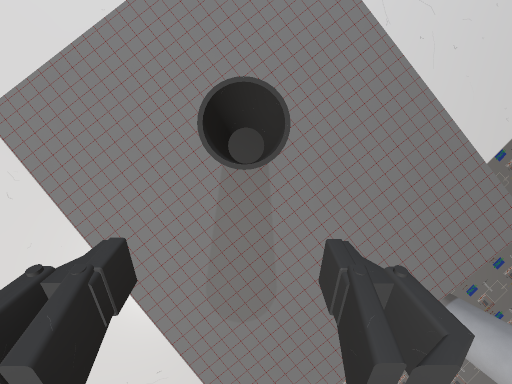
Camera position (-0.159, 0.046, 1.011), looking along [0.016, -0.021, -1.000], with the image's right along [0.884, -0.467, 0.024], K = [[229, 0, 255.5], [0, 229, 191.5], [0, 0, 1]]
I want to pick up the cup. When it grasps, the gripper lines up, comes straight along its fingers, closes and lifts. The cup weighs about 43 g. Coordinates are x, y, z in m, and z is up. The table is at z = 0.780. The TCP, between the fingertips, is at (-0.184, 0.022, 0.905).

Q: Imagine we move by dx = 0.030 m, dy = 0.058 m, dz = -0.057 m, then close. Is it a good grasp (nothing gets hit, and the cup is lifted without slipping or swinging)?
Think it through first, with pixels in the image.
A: Open fingertips: (172, 143) and (295, 145)
Their height above the table: 0.068 m
Way in: clear.
The fingers overlap it by 0.020 m from their tips.
Width at the pads: 0.059 m
Once gripped, the pads press on it about 10° from head-on.
Weight: about 43 g
Center of mass: (245, 137)
The pads can hold that.
Answer: Yes.
